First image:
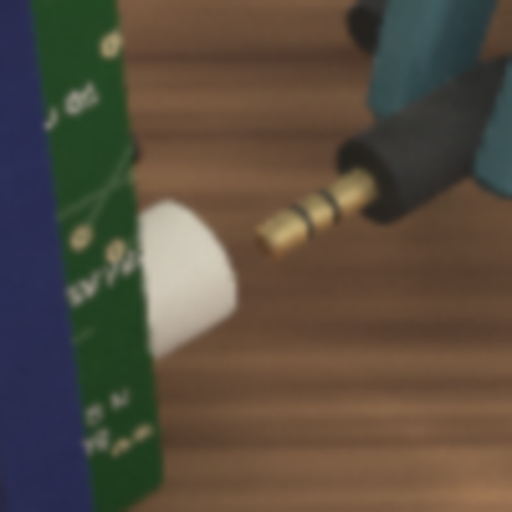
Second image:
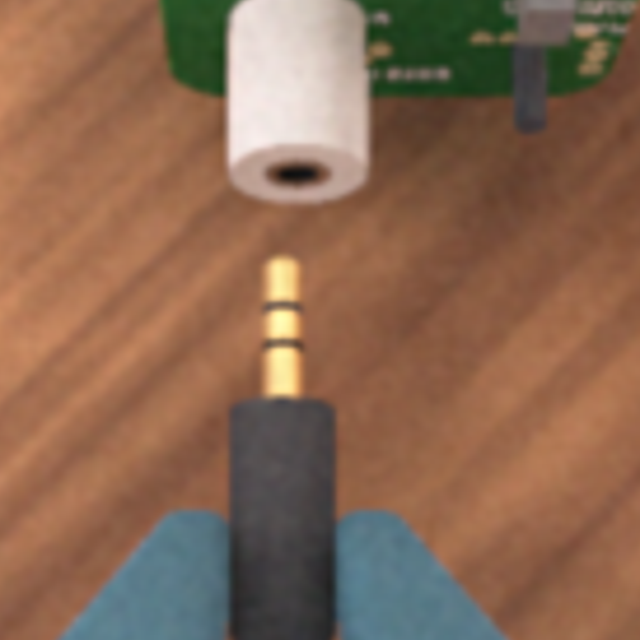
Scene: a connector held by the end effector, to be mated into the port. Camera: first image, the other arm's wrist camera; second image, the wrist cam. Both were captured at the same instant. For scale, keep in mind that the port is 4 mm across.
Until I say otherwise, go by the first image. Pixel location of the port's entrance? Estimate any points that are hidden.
[191, 261]
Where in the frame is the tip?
[263, 244]
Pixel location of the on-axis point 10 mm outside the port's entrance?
[269, 214]
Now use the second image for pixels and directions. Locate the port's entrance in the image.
[297, 173]
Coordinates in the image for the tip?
[282, 262]
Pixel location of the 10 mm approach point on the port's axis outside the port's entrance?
[298, 277]
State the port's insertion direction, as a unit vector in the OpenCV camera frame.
[0.00, -0.98, 0.21]
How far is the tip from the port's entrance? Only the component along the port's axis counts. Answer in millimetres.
7.9 mm
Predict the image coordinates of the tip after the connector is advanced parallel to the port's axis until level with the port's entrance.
[282, 182]
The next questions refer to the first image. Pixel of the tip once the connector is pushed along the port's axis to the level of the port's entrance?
[202, 281]
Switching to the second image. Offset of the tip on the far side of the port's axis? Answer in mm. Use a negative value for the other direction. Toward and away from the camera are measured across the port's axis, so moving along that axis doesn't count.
+1.7
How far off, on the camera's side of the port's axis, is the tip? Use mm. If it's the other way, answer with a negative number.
-1.7
